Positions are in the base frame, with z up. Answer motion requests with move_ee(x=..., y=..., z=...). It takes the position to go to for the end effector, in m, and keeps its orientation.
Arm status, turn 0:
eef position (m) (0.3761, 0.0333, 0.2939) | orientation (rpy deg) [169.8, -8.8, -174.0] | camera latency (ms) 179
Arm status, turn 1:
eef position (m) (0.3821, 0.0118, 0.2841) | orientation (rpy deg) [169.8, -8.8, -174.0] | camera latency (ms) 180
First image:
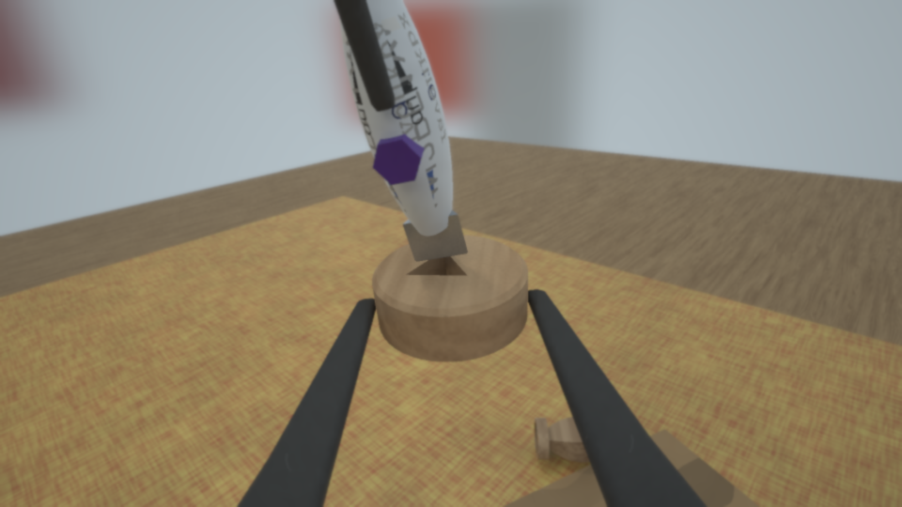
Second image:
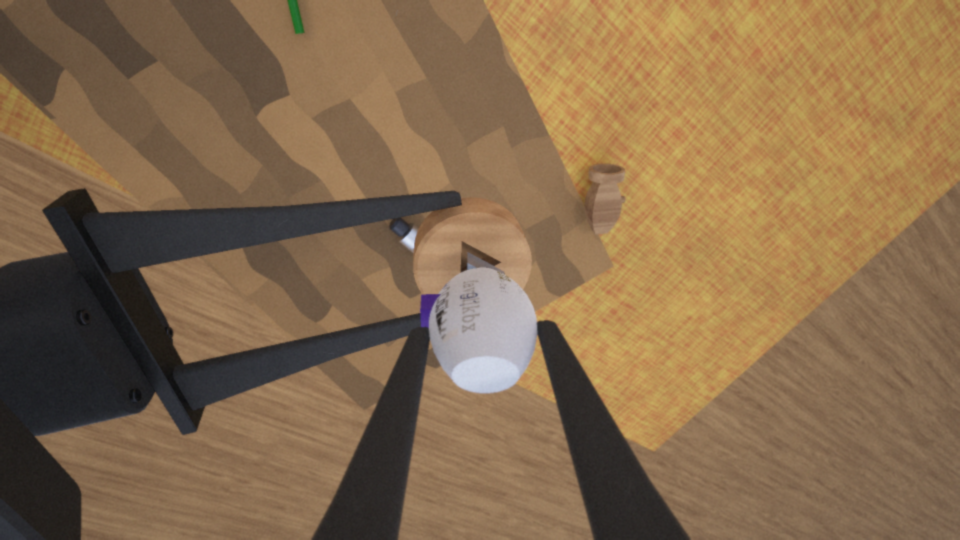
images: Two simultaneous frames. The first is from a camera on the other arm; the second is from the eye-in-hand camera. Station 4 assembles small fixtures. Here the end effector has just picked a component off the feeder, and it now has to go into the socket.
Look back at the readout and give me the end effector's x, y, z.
(0.3821, 0.0118, 0.2841)
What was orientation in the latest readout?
[169.8, -8.8, -174.0]
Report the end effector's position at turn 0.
(0.3761, 0.0333, 0.2939)
